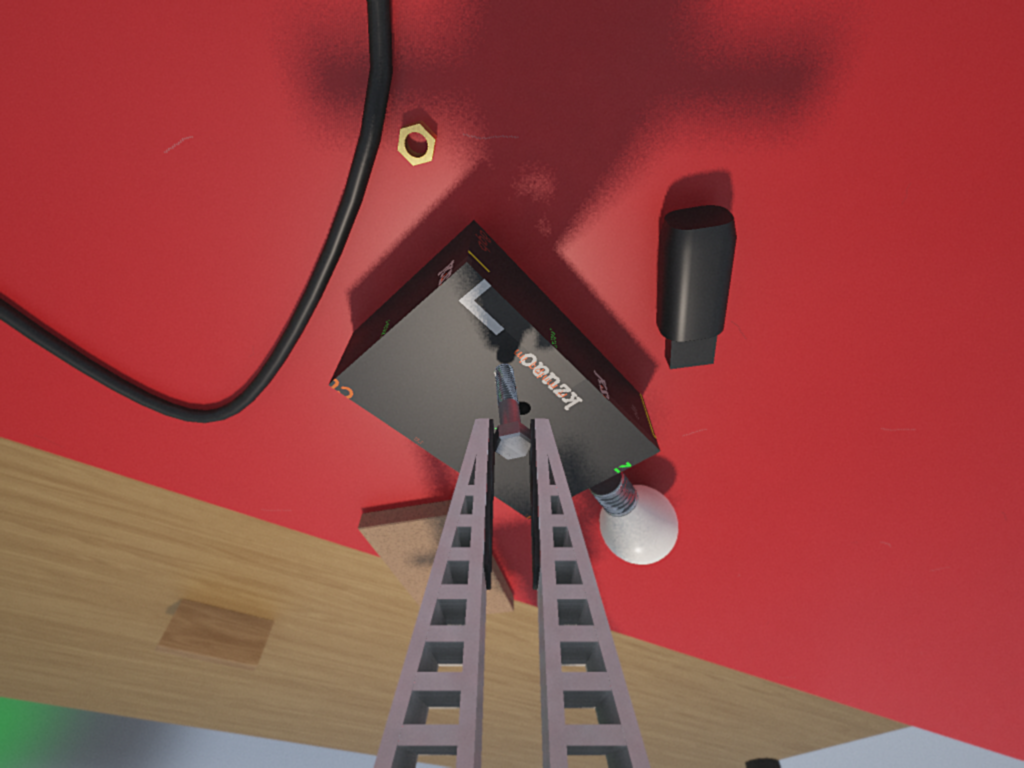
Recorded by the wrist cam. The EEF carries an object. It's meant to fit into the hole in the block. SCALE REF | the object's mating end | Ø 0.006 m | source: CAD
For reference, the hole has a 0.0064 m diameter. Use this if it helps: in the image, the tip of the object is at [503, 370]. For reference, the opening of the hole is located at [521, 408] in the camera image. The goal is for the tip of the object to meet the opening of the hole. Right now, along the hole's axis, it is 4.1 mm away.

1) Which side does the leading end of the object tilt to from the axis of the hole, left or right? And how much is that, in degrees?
5.3° left

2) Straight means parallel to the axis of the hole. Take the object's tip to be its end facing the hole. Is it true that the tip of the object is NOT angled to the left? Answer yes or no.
no

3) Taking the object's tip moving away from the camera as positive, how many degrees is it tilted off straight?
-1.9°

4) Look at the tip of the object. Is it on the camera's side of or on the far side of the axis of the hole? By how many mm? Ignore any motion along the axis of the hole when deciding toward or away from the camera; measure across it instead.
19.5 mm to the camera's side

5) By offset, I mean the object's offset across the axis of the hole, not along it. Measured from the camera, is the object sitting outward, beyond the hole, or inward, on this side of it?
Inward

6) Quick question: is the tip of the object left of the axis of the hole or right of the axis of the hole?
Left

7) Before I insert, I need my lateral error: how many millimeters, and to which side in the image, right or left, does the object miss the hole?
5.7 mm, left
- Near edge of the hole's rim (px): [521, 401]
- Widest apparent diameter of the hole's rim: 19 px
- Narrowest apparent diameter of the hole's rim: 14 px
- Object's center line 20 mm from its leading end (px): [509, 416]
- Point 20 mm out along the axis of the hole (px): [522, 452]
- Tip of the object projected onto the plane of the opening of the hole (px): [504, 362]
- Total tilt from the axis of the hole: 5.6°
